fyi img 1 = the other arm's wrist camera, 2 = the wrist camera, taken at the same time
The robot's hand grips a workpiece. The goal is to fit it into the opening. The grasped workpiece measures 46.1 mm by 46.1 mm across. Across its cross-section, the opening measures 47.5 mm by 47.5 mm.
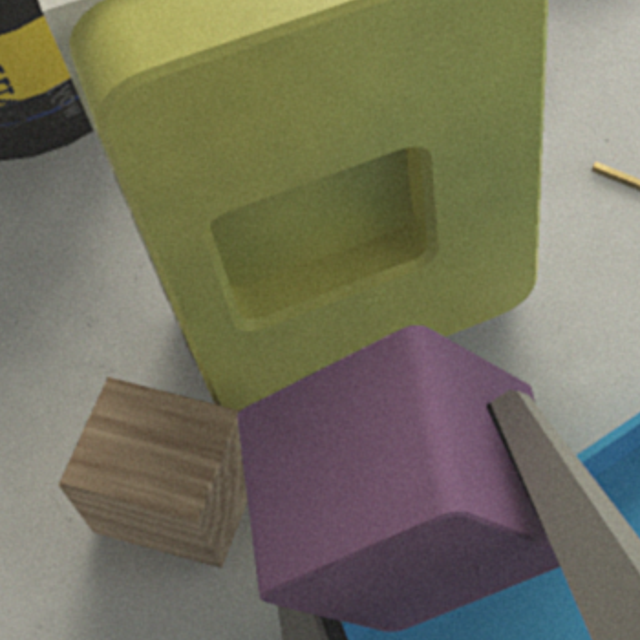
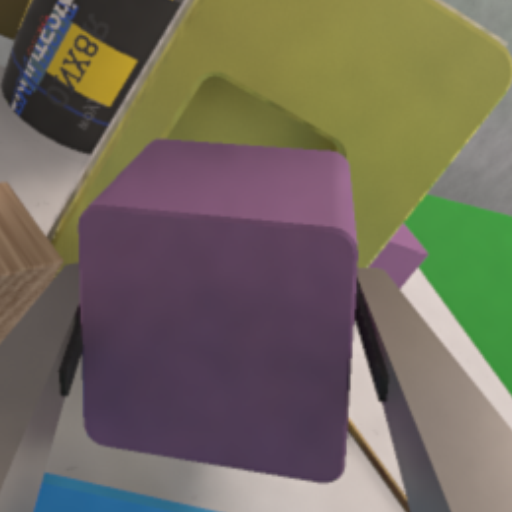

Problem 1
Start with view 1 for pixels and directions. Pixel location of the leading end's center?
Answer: (388,399)
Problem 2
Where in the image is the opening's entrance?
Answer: (329,243)
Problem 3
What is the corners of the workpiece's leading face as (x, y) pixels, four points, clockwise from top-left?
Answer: (232,413), (416,321), (533,387), (364,465)
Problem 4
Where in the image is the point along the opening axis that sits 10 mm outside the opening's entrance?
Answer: (344,279)
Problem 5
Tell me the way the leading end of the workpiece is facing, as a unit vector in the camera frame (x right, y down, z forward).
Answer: [-0.20, -0.82, 0.53]
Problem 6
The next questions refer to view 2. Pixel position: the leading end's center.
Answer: (242,240)
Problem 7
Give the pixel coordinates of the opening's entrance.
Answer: (236,175)
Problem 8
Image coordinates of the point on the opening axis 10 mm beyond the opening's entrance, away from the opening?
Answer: (236,191)
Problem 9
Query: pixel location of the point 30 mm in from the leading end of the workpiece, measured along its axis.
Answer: (218,318)
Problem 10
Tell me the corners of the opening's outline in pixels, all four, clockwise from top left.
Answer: (209,72), (346,151), (260,268), (129,198)
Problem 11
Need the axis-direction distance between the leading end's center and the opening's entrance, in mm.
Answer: 43.4 mm
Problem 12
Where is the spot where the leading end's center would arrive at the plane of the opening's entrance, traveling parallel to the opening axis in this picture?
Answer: (238,157)
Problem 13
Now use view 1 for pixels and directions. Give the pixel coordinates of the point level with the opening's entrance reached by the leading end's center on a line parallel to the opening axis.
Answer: (316,235)
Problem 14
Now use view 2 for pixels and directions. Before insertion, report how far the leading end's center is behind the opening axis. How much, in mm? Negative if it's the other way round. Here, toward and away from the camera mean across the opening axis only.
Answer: -5.8
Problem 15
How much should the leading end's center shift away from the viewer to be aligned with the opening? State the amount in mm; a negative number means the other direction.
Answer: 5.8
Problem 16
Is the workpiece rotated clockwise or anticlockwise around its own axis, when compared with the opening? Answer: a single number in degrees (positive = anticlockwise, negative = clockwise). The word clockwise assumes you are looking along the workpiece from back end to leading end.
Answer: 31
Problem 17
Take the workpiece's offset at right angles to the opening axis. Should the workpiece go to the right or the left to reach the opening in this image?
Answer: The left
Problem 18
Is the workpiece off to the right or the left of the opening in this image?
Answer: The right
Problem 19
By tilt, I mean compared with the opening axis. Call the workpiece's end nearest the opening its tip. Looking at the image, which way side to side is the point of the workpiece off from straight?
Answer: Right
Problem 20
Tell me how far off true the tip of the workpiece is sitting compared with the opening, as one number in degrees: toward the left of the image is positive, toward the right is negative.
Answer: -9°
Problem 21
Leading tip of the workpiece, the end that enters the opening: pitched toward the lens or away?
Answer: Away
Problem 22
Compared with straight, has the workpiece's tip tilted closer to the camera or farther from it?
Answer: Farther from the camera.
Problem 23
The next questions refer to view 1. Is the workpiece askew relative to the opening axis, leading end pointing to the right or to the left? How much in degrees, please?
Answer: Right, 11°
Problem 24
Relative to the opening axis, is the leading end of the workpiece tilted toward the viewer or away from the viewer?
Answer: Away
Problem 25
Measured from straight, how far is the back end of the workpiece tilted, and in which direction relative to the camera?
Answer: 2°, toward the camera
